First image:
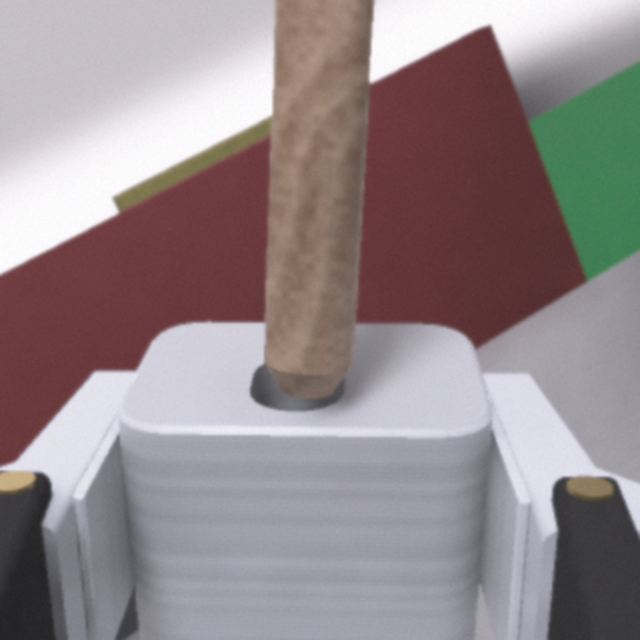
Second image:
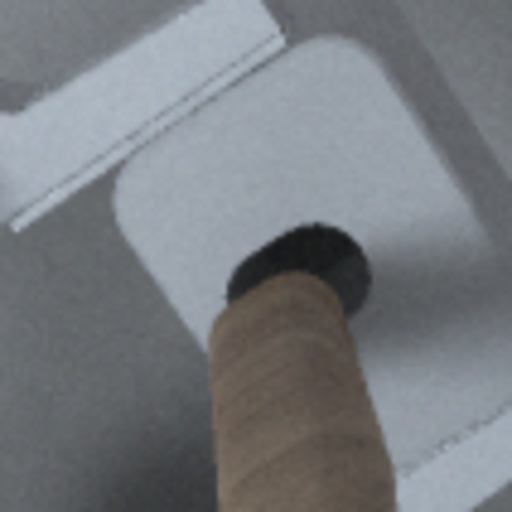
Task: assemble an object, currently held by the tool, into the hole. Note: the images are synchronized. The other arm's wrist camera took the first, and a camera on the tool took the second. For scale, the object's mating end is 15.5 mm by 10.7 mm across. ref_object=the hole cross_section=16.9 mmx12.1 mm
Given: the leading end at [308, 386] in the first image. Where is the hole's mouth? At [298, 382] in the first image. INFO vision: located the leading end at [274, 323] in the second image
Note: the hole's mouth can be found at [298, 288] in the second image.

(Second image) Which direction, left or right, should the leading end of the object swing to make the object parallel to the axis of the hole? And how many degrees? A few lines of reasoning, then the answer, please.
Leading end at [274, 323]
50 mm back along its center line: [299, 456]
If it were straight, that would be at [226, 472]
The difference has a component of 64.9 px right
At about 11.2 px/mm, that's 64.9 / 11.2 = 5.8 mm
Its tail end leans asin(5.8 / 50) = 7° that way, so its leading end points left
Final answer: right, 7 degrees
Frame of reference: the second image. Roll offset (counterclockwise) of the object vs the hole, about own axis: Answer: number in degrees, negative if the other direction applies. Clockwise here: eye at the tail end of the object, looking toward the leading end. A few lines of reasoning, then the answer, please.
Across its leading end, its midline runs from [238, 345] to [309, 301]
Matched to the hole, that would run from [239, 346] to [308, 299]
So it's rolled about 2° clockwise
Final answer: -2
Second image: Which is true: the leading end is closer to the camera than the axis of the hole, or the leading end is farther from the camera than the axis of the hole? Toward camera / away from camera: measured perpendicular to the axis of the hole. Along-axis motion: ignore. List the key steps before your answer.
The second image: leading end at [274, 323], hole at [298, 288]
The first image: leading end at [308, 386], hole at [298, 382]
Let g be the gap along the axis, d the offset away from the second image's camera, and s the offset to the right in the second image
s ≈ -1.4 mm
In the second image it looks 4.4 mm out along the axis: 0.26 g + 0.96 d + 0.01 s = 4.4
In the first image it looks -0.6 mm out along the axis: 0.9 g - 0.35 d + 0.25 s = -0.6
Solving: g = 1.4 mm, d = 4.2 mm
Final answer: farther
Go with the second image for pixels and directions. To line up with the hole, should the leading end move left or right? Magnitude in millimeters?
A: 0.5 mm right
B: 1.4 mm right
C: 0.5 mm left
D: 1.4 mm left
B
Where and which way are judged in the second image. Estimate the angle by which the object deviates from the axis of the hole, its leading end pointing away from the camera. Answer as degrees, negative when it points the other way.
4
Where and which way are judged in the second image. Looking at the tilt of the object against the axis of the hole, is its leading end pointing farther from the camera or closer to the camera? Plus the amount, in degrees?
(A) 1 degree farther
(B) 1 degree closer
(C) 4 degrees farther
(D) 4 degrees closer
C
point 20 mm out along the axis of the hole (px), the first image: [295, 232]
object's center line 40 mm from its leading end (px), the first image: [323, 50]
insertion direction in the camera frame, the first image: [0.01, 0.92, 0.39]
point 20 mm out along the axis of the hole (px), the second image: [283, 338]
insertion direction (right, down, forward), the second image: [0.03, -0.35, 0.94]
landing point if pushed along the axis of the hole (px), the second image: [275, 319]
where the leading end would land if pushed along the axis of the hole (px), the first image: [308, 396]
